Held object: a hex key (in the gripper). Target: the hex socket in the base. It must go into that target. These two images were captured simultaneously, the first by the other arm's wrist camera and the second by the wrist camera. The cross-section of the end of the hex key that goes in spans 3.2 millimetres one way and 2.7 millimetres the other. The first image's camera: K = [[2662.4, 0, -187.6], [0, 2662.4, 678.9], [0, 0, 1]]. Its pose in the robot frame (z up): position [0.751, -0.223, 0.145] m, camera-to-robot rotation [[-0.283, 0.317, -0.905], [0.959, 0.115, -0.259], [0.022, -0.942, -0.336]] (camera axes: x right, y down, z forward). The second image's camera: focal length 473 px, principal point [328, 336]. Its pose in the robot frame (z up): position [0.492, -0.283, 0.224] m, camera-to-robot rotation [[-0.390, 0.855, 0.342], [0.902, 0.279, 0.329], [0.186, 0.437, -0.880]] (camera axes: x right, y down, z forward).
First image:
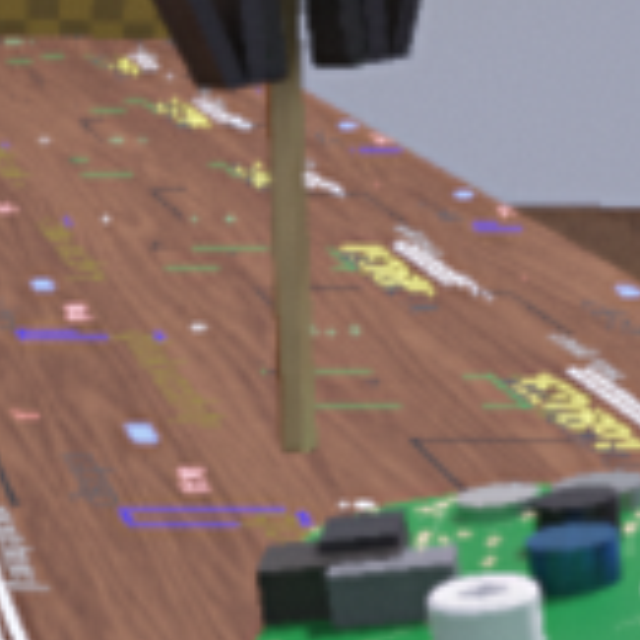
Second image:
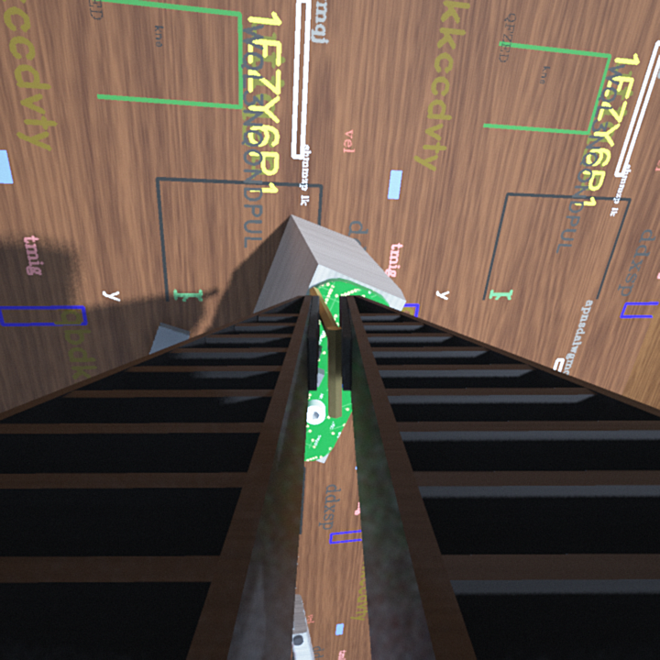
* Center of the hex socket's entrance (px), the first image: [481, 590]
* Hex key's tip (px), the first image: [298, 450]
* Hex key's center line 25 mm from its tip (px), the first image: [286, 146]
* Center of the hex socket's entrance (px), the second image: [314, 415]
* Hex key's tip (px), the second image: [313, 291]
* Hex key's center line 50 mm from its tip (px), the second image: [334, 335]
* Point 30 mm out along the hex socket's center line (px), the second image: [309, 470]
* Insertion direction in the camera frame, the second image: [0.01, -0.37, 0.93]
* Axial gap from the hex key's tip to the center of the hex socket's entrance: 2 mm
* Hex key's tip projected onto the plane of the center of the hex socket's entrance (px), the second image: [314, 290]
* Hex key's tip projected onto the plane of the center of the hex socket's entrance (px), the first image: [301, 469]
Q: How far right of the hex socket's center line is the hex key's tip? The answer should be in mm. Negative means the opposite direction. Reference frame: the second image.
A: -4
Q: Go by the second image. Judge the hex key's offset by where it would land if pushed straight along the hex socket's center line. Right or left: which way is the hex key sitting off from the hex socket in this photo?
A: left
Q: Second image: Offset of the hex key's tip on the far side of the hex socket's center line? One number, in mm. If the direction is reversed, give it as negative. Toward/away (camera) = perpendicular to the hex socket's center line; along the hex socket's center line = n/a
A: -44
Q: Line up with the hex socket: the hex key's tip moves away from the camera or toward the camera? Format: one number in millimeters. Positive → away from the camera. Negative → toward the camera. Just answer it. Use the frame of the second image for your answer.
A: 44
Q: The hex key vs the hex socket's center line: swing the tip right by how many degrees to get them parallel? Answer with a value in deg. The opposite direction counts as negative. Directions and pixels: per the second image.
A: 6.7
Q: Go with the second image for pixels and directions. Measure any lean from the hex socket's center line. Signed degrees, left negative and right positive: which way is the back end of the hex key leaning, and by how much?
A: +6.7°
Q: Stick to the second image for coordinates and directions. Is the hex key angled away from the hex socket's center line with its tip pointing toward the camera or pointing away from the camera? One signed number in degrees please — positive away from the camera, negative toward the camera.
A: 6.6
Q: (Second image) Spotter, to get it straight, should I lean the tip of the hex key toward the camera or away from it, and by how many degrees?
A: Toward the camera, 6.6°
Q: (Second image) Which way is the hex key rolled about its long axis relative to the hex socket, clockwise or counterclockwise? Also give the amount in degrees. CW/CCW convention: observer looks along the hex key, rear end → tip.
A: Can't tell exactly from this view: somewhere between 11.0° counterclockwise and 40.0° counterclockwise. A closer look or another angle would help.
